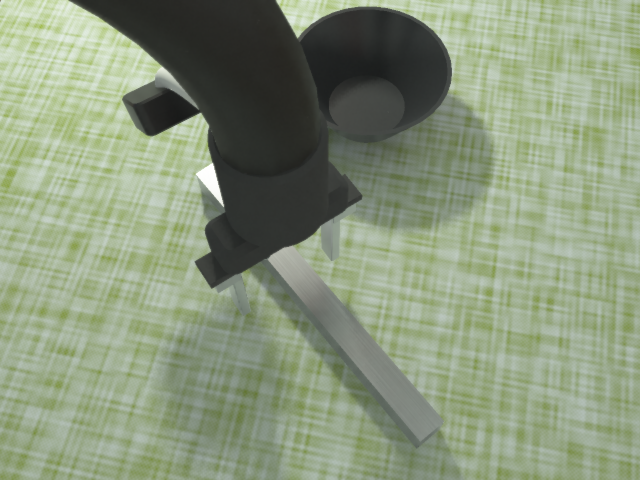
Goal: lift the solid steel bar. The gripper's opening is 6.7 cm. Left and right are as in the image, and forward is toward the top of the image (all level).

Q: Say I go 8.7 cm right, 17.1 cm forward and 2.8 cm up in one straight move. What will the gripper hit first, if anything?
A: The bowl
